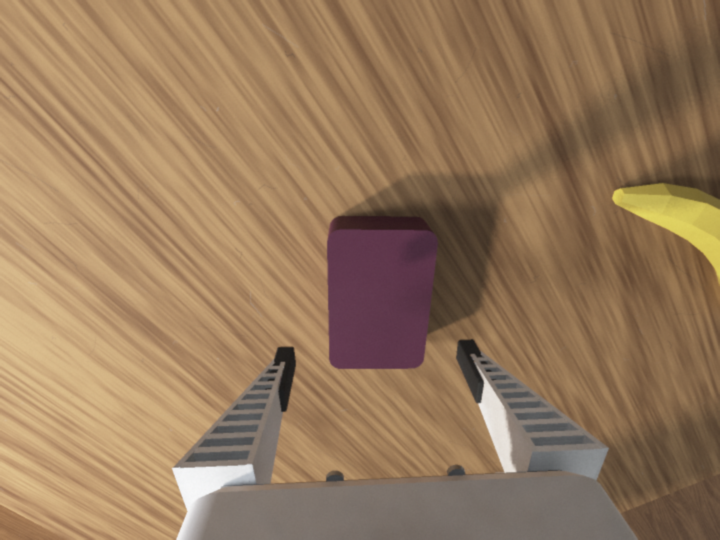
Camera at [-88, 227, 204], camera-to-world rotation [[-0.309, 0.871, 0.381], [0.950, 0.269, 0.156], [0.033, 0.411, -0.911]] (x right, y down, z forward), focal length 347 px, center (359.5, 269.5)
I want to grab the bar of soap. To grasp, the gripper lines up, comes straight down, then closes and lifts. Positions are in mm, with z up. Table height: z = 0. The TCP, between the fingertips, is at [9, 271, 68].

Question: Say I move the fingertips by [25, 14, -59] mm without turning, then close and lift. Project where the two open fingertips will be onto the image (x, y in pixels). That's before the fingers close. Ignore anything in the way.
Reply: [319, 333] and [435, 329]

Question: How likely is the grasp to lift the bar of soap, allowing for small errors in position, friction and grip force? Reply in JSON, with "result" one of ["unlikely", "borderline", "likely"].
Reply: {"result": "likely"}

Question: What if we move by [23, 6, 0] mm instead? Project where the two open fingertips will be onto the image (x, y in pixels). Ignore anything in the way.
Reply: [296, 393] and [448, 387]

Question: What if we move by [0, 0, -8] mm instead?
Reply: [297, 345] and [452, 339]
